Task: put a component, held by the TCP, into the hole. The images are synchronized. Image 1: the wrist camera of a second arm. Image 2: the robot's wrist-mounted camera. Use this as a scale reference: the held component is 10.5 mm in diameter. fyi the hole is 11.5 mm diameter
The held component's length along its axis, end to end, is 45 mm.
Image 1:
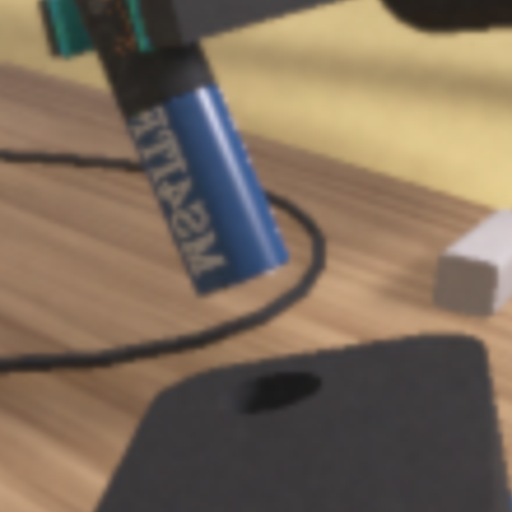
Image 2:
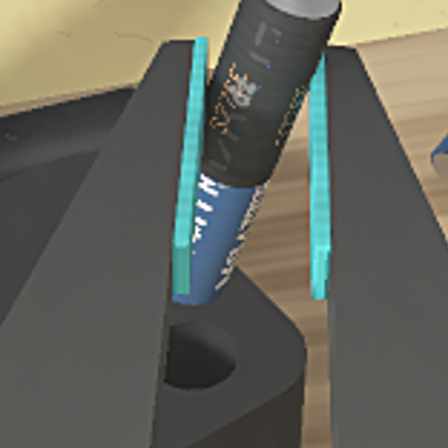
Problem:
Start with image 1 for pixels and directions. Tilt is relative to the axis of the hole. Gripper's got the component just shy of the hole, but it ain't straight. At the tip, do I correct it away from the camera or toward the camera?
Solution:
Away
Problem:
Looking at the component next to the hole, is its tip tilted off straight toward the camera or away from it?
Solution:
Its tip is tilted off toward the camera.
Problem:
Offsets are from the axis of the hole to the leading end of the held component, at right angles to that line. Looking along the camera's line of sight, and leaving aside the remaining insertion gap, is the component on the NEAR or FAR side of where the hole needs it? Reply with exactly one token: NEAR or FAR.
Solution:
NEAR
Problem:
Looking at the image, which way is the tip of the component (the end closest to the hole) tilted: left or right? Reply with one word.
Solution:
right
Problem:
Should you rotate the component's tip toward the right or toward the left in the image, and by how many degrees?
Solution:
Toward the left, 10°
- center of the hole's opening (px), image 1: (269, 392)
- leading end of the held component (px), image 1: (244, 280)
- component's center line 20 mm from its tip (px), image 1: (170, 102)
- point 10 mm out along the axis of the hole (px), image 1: (249, 304)
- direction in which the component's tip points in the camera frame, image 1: [0.38, 0.92, 0.04]
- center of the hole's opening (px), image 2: (193, 354)
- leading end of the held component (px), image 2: (184, 274)
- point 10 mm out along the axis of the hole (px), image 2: (193, 298)
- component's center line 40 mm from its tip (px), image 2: (284, 20)
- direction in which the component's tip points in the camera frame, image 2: [-0.30, 0.80, 0.52]
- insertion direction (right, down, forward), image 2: [-0.03, 0.85, 0.53]
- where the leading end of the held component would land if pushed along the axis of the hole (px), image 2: (183, 348)
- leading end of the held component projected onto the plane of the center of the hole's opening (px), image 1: (270, 397)
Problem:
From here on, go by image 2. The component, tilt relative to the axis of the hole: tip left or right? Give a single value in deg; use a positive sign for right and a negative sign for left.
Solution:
-16
